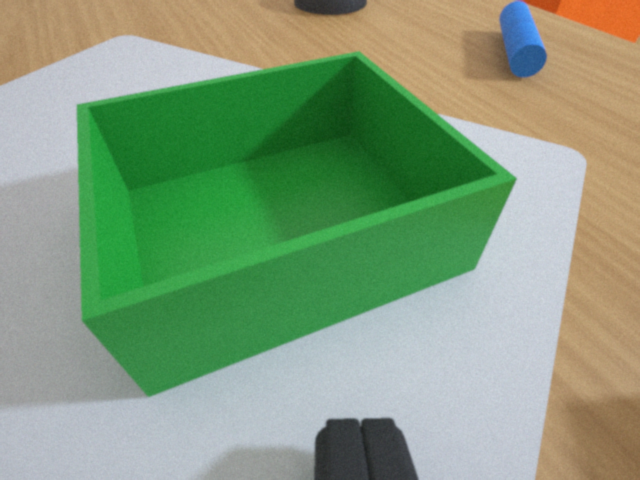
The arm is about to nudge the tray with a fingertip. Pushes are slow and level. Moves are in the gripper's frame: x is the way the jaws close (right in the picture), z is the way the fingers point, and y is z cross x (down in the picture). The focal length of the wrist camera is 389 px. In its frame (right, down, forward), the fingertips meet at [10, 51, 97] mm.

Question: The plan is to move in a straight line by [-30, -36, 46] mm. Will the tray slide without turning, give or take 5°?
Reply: No

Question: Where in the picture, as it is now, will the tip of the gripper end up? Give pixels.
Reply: [262, 263]

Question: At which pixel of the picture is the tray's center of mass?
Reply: [277, 199]

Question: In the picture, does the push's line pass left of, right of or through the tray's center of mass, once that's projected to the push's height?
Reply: Left of it

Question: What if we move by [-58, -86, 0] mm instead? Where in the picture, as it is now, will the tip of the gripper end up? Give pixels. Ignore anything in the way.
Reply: [92, 86]
